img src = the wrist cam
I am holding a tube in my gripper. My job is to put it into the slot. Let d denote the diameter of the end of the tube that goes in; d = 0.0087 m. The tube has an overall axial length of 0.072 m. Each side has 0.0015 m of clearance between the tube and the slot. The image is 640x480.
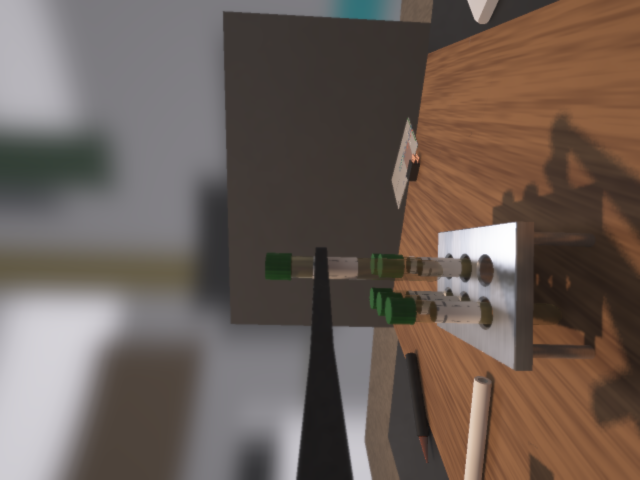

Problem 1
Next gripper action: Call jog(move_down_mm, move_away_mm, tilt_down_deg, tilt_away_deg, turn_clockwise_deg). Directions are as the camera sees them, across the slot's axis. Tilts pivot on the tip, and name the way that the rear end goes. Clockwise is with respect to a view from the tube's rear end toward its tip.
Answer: jog(-0.8, 0.6, 0, 0, 0)
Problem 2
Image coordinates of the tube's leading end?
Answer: (442, 271)
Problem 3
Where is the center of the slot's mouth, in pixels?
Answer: (484, 270)
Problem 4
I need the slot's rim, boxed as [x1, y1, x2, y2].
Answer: [477, 256, 492, 284]
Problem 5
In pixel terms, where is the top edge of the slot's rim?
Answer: (484, 256)
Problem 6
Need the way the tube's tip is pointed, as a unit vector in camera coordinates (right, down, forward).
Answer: [1.00, 0.03, 0.04]
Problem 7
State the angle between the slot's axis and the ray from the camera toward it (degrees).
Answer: 62
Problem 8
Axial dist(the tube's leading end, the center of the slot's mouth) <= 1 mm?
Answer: no
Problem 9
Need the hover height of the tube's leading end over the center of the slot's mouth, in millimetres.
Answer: 18.2
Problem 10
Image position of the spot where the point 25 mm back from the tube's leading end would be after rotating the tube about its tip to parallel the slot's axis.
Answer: (381, 269)
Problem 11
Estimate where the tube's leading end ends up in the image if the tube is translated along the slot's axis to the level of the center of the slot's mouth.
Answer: (485, 272)
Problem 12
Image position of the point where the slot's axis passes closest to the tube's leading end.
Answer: (441, 268)
